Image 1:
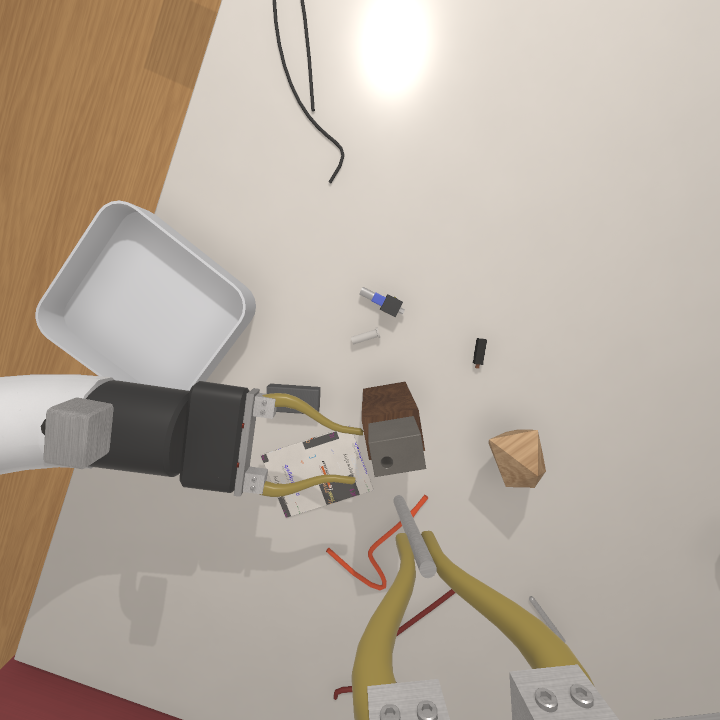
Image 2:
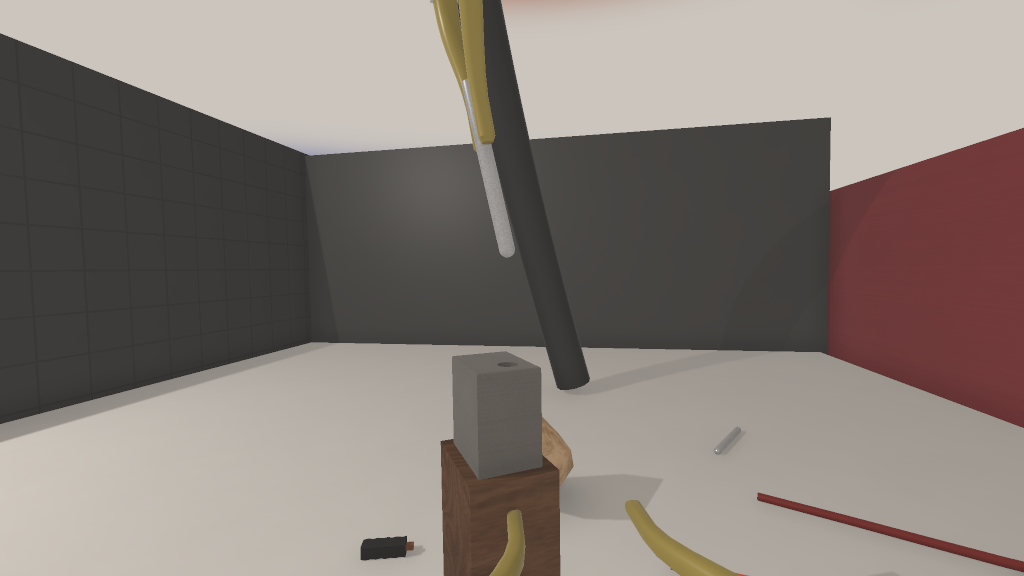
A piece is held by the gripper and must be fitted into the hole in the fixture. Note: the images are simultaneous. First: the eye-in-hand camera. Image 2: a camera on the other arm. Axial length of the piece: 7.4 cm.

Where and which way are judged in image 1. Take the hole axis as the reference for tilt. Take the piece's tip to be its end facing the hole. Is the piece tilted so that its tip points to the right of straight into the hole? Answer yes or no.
no

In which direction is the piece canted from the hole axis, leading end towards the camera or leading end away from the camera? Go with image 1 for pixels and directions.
away

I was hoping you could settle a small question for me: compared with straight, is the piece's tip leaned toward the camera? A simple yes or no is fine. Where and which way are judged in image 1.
No

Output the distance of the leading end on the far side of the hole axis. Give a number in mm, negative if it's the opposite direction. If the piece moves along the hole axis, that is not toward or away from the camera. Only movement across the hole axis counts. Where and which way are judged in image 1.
2.5

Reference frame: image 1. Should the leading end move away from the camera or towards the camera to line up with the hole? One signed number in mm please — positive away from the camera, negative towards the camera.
-2.5
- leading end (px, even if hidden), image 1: (398, 499)
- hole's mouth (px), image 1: (386, 462)
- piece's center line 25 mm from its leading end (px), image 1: (405, 516)
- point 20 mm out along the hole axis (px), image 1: (388, 476)
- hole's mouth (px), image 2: (508, 364)
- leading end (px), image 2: (508, 257)
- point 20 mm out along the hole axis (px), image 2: (507, 315)
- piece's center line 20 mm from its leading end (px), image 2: (498, 210)
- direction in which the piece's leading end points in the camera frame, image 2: [0.22, 0.98, 0.02]
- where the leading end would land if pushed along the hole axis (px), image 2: (510, 361)
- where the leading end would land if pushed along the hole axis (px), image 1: (392, 465)
